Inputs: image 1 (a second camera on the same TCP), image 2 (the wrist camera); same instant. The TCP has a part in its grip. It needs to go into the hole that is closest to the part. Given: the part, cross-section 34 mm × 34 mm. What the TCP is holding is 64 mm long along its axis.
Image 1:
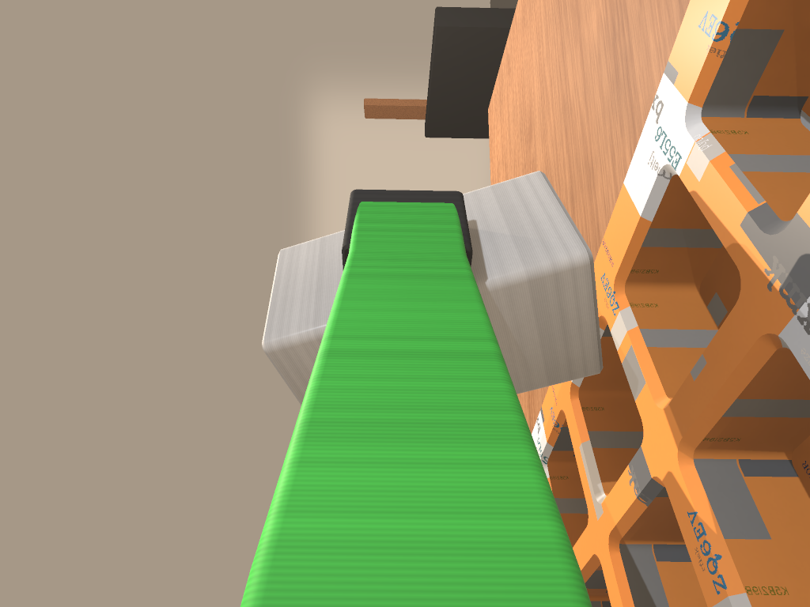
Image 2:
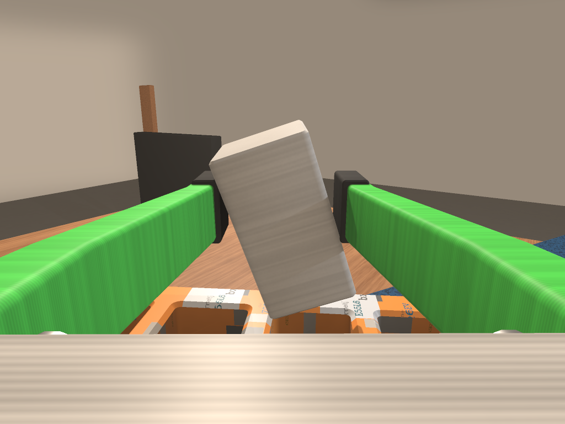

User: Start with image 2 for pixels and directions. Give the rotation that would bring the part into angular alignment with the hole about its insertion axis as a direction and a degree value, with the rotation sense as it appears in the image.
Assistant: clockwise 5 deg
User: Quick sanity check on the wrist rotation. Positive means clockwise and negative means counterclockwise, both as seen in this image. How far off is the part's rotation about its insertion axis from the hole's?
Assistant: -5°
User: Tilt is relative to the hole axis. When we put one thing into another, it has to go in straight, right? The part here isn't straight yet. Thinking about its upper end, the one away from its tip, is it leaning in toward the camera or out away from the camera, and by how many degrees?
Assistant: In toward the camera, 6 degrees.
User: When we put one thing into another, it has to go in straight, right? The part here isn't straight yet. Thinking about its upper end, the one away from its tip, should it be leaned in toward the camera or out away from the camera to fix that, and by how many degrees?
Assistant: Out away from the camera, 6 degrees.
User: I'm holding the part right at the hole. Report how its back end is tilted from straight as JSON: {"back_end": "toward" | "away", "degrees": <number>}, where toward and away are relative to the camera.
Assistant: {"back_end": "toward", "degrees": 6}
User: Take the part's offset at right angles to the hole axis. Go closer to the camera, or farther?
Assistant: Closer.
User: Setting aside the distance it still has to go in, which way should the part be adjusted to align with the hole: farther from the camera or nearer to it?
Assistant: Nearer
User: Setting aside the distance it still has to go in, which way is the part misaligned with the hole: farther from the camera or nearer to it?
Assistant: Farther
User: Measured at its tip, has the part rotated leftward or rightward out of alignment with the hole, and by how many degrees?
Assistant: Rightward, 18°
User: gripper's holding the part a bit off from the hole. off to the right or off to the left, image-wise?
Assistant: to the left
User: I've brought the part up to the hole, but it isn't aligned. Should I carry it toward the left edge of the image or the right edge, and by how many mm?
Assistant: The right edge, 1.1 mm
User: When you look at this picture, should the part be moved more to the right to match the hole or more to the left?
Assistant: right
